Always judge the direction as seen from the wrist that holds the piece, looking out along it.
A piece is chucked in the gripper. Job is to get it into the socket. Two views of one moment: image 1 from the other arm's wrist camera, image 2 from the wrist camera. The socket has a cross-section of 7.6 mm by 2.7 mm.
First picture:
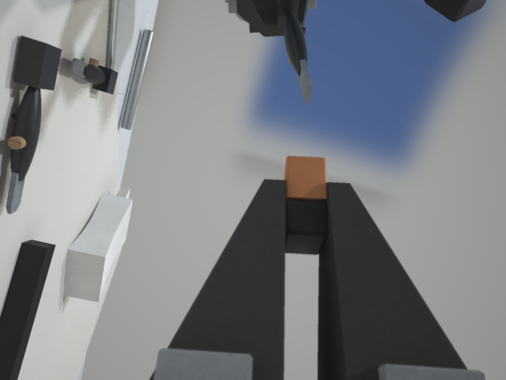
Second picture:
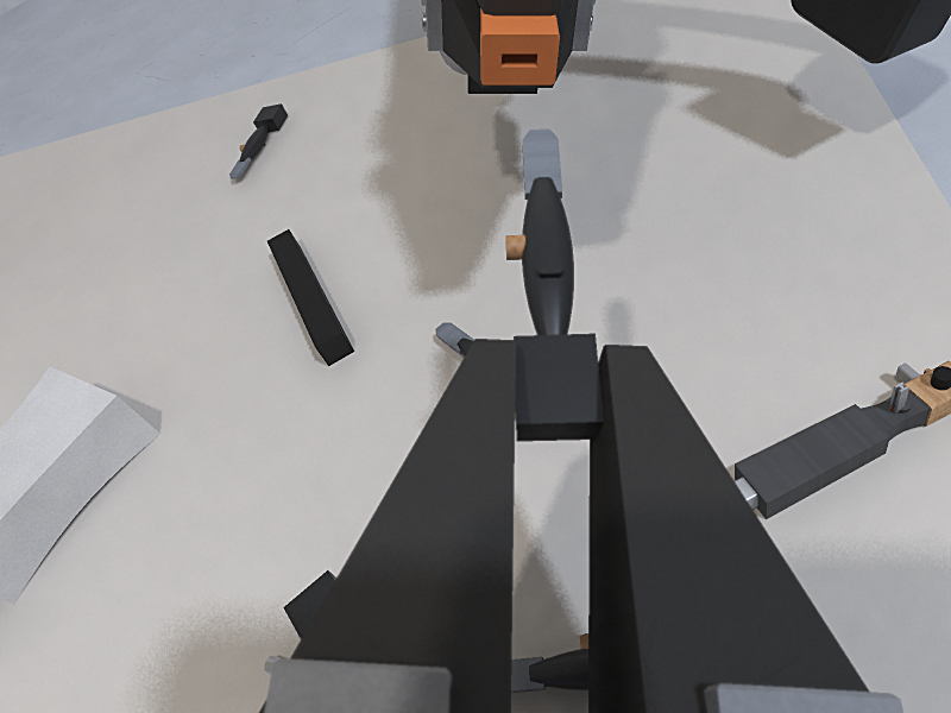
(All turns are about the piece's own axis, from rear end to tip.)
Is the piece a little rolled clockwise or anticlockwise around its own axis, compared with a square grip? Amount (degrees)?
3° anticlockwise
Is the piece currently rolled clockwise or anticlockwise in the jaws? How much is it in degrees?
3° anticlockwise
